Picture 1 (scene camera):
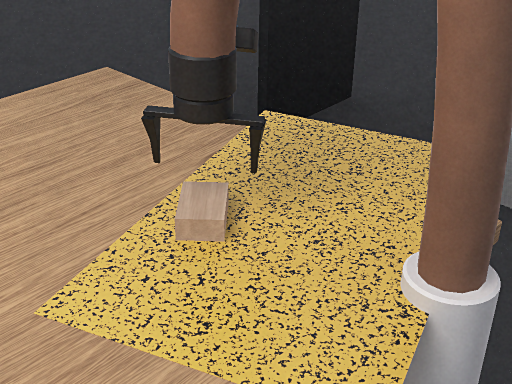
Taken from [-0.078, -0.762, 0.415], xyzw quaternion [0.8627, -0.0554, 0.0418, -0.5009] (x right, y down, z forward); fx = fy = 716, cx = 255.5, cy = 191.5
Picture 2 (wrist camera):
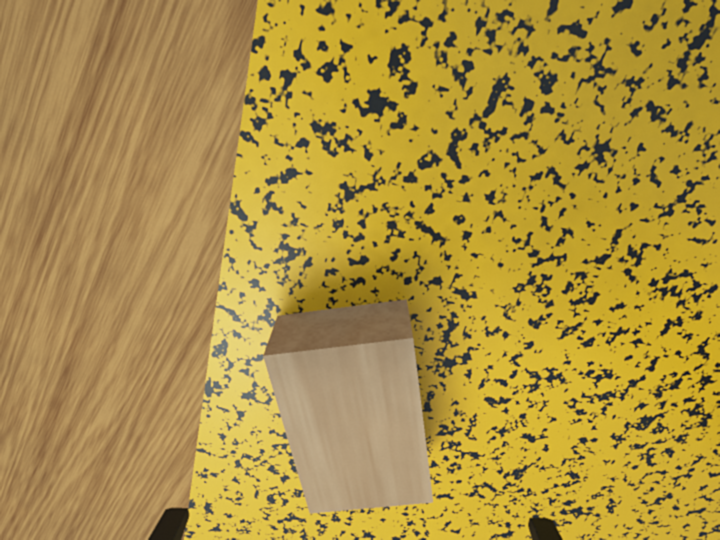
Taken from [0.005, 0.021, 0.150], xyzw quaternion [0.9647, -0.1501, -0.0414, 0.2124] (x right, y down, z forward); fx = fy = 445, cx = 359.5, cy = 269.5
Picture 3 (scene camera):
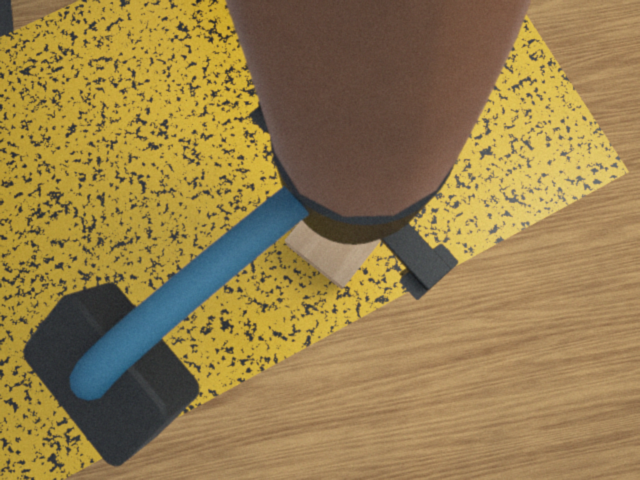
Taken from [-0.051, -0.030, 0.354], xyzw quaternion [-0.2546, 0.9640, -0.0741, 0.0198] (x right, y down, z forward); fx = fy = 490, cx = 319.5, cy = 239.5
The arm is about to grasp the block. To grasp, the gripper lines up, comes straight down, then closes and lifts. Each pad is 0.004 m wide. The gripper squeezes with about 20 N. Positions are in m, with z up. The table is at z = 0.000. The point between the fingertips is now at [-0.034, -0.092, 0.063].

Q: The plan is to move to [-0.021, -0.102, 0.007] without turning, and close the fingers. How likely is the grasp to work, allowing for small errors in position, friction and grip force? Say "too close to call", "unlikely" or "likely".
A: likely

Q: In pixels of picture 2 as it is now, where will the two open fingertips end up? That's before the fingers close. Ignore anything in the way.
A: [276, 396] and [517, 402]
